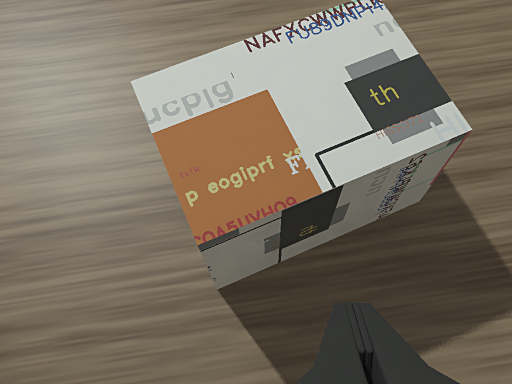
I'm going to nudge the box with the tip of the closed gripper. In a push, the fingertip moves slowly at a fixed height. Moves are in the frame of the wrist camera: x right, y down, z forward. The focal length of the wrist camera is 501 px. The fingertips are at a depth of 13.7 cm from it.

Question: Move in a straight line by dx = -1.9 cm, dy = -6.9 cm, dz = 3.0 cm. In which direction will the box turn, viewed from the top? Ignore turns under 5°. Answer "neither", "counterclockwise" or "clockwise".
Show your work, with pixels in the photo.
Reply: The push goes from (350, 322) to (275, 92).
In the photo, it goes mostly up.
The center of mass is at (292, 148). Projected to the push's height, it's at (295, 117).
The push's line passes left of the center of mass.
Pushing up, left of the center of mass, turns it clockwise.
Answer: clockwise

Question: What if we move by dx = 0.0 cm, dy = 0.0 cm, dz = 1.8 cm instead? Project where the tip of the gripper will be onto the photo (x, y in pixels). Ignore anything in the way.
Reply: (339, 306)

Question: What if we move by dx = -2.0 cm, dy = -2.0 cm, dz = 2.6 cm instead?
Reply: (273, 240)

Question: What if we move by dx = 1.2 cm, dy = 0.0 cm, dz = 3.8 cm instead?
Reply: (365, 293)

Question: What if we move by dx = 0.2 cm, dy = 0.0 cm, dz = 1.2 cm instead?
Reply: (350, 311)

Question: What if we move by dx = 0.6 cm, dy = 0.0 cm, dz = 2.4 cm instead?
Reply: (354, 302)

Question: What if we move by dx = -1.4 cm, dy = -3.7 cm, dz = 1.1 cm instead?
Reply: (296, 187)
